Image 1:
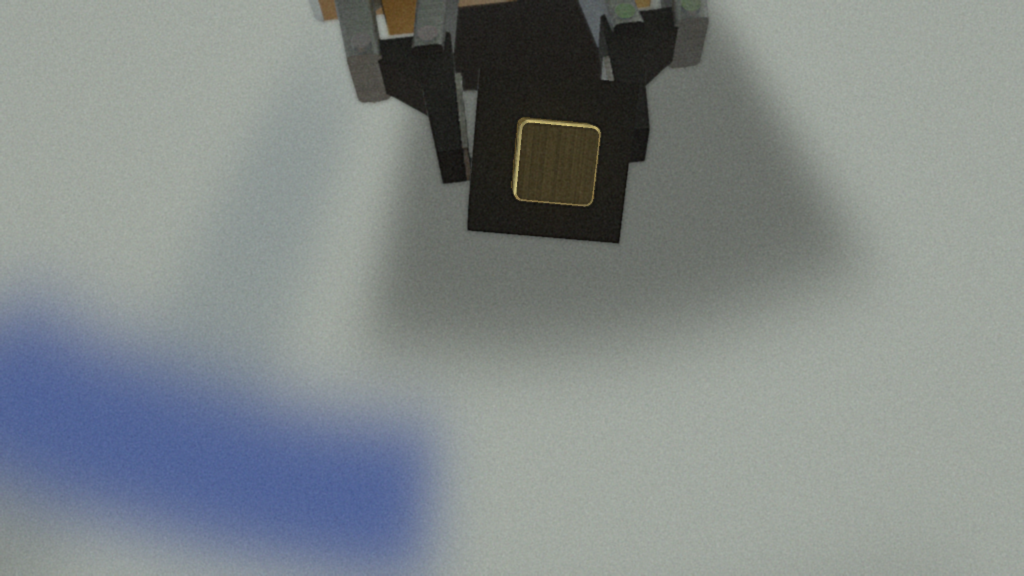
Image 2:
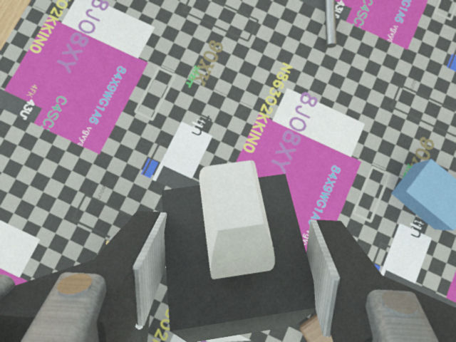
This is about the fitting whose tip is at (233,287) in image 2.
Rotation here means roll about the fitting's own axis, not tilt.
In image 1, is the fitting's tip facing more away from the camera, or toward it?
Toward
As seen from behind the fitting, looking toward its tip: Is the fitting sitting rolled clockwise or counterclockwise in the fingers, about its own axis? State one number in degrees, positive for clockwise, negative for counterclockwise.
-12
